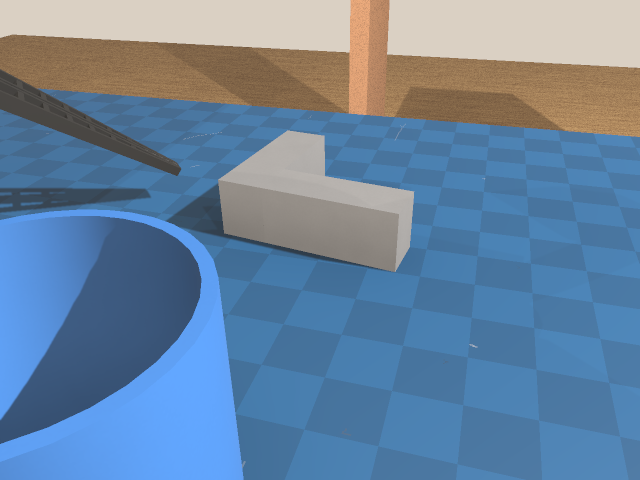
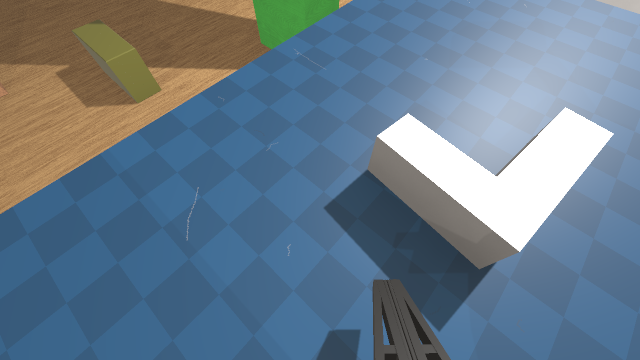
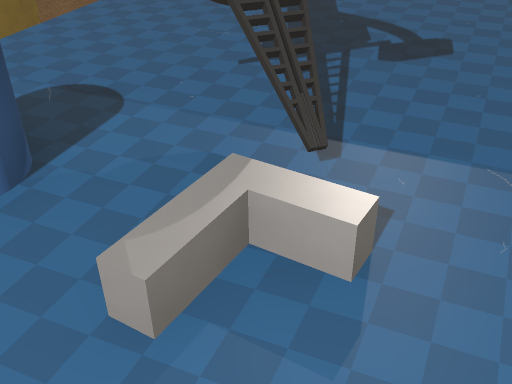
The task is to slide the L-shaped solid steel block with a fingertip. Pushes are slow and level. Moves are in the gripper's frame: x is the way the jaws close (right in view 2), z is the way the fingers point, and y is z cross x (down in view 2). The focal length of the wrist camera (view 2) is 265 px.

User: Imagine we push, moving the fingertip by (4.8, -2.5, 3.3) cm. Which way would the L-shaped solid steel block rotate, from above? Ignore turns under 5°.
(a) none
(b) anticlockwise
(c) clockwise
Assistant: a
